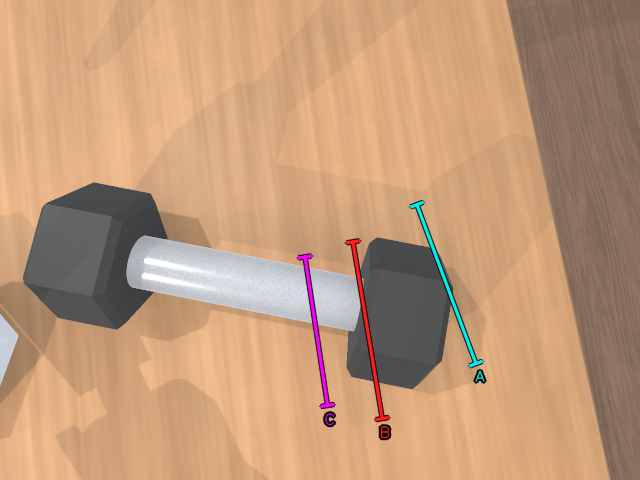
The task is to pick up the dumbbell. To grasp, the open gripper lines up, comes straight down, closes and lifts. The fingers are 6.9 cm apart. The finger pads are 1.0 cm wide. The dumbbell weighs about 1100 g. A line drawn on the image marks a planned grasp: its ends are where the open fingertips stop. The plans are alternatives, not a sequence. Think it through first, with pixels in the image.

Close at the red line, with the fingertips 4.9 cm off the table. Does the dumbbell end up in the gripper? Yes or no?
Open fingertips: [352, 241] and [382, 418]
Way in: clear.
The fingers overlap it by 0.6 cm from their tips.
They meet a corner or a slope.
That's too steep for friction to hold.
Answer: No

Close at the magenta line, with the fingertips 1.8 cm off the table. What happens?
Open fingertips: [304, 256] and [327, 405]
Way in: clear.
The fingers overlap it by 2.2 cm from their tips.
Width at the pads: 4.2 cm
Once gripped, the pads press on it about 25° from head-on.
Weight: about 1100 g
Center of mass: [248, 282], 2.8 cm horizontally from the middle of where it's gripped
That's more twist than the pads can resist.
Answer: It swings in the fingers, since they grip too far from its center of mass.
